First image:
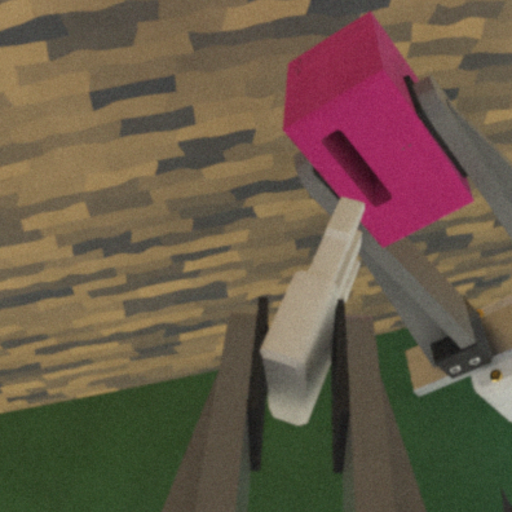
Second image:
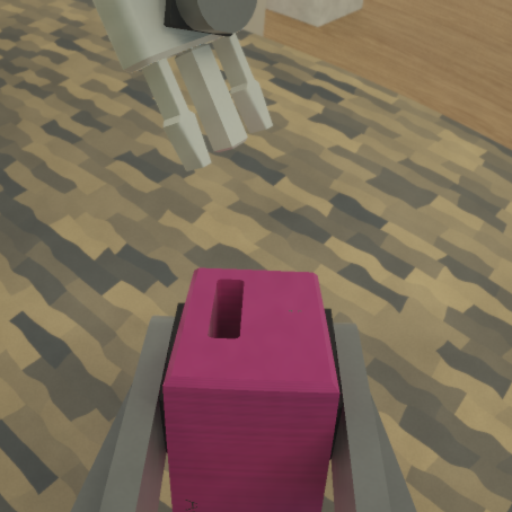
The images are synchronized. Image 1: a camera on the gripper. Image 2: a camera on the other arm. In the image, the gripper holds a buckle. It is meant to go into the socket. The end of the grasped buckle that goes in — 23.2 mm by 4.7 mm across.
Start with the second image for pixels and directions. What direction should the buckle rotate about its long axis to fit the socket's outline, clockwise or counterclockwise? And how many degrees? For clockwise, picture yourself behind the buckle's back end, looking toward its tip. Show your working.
Across its tip, its midline runs from (222, 149) to (241, 144)
Matched to the socket, that would run from (219, 151) to (244, 142)
So it's rolled about 37° clockwise
Final answer: counterclockwise, 37°
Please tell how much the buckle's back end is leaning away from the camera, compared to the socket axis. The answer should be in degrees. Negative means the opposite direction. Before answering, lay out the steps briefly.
If it were straight, the buckle would be seen about 78° from end-on
It's seen about 81° from end-on
Its back end leans 81 - 78 = 3° away from the camera, so its tip points toward the camera
Final answer: 3
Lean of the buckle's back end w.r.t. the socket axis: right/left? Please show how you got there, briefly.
Tip at (231, 146)
20 mm back along its center line: (188, 45)
If it were straight, that would be at (234, 36)
The difference has a component of 45.7 px left
At about 5.75 px/mm, that's 45.7 / 5.75 = 7.9 mm
Its back end leans asin(7.9 / 20) = 23° that way, so its tip points right
Final answer: left
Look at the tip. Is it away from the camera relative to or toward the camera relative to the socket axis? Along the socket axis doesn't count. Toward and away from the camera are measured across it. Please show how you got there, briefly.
The second image: tip at (231, 146), socket at (227, 306)
The first image: tip at (350, 234), socket at (358, 169)
Let g be the gap along the axis, d the offset away from the second image's camera, and s the offset to the right in the second image
s ≈ 0.3 mm
In the second image it looks 28.7 mm out along the axis: 0.89 g + 0.47 d = 28.7
In the first image it looks 12.5 mm out along the axis: 0.56 g - 0.71 d - 0.44 s = 12.5
Solving: g = 29.4 mm, d = 5.4 mm
Final answer: away
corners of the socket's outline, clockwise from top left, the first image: (319, 140), (339, 128), (394, 198), (374, 208)
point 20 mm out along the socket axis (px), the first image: (362, 221)
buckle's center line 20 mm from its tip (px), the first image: (316, 315)
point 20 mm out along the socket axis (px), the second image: (229, 205)
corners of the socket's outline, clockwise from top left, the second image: (217, 278), (244, 279), (239, 339), (207, 337)
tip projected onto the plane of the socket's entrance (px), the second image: (229, 293)
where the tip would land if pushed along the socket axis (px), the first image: (345, 154)
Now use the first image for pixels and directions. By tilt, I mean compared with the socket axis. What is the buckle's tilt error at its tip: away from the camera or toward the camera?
The tip is off by 11° toward the camera.
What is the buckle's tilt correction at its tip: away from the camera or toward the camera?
The tip needs 11° away from the camera.
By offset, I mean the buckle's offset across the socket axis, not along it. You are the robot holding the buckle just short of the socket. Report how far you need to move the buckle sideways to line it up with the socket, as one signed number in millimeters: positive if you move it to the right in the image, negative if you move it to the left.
+2.7 mm
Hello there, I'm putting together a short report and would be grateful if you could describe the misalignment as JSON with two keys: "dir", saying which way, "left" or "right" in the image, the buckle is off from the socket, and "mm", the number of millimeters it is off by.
{"dir": "left", "mm": 2.7}
